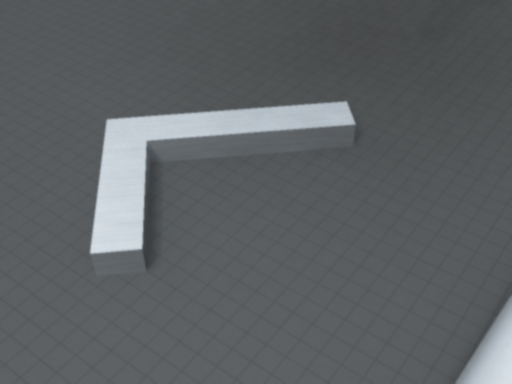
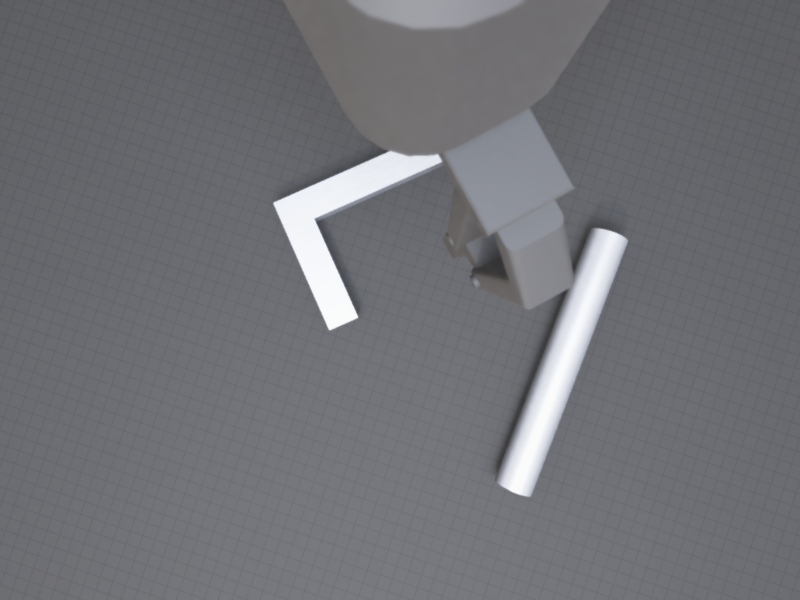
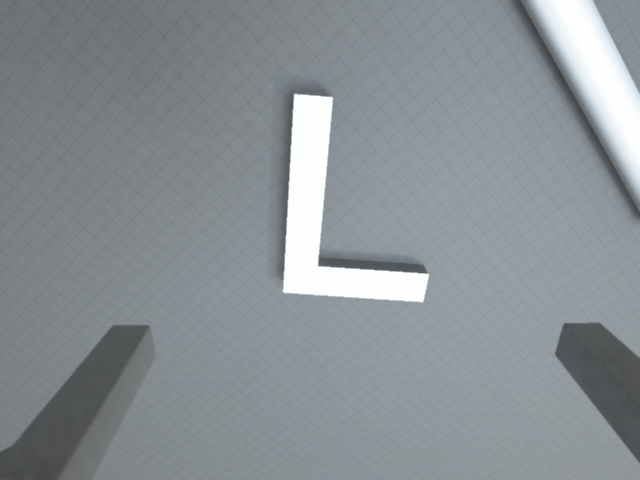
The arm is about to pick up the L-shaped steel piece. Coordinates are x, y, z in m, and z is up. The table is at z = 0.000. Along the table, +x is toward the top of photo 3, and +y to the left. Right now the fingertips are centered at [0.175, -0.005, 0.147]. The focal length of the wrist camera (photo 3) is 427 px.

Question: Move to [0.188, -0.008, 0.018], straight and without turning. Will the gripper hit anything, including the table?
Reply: No.

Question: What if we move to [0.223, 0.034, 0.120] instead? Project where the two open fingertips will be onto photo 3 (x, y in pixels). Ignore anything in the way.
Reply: [4, 118] and [392, 118]

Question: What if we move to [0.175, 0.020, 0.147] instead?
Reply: [48, 342] and [455, 340]

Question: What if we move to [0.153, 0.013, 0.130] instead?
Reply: [123, 365] and [451, 364]
